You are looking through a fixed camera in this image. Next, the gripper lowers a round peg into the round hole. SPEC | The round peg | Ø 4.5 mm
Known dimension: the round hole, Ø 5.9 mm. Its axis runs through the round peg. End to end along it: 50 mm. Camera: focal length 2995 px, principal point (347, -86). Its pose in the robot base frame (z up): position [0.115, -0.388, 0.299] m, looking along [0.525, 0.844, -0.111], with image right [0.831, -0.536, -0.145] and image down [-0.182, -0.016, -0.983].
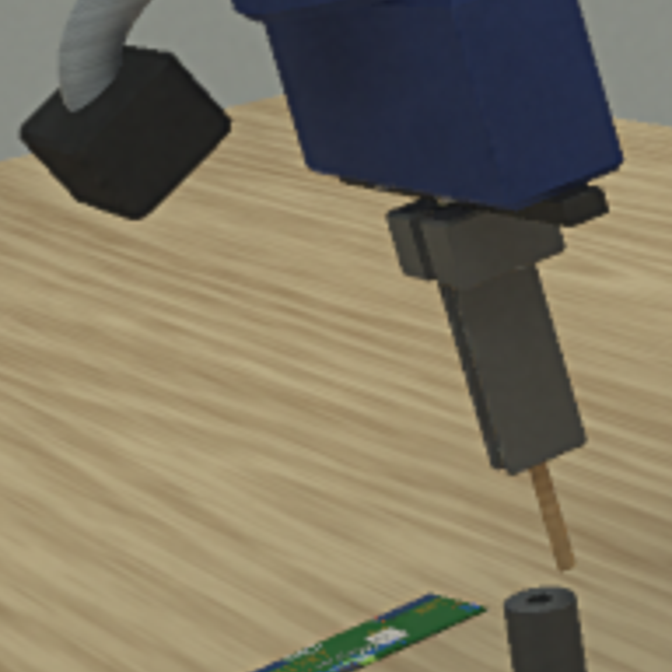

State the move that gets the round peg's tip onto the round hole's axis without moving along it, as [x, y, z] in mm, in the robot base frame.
[-8.5, 0.4, 0.0]
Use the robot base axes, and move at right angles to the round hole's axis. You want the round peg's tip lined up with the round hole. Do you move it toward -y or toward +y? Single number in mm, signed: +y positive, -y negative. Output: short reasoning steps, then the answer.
Move to the right ≈ -7.3 mm, along [0.83, -0.56, 0.00]
Move away from the viewer ≈ -4.4 mm, along [0.56, 0.83, 0.00]
y: -7.3 × -0.56 + -4.4 × 0.83 = 0.4 mm
Answer: +0.4
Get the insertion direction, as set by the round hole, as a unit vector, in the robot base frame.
[0.00, 0.00, -1.00]
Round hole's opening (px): (539, 599)
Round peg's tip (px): (567, 567)
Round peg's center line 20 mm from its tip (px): (543, 484)
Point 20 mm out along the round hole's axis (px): (527, 514)
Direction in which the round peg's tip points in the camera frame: [0.28, 0.95, 0.11]
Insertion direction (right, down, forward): [0.15, 0.98, 0.11]
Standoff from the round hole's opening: 5.0 mm
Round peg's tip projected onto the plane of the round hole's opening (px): (570, 588)
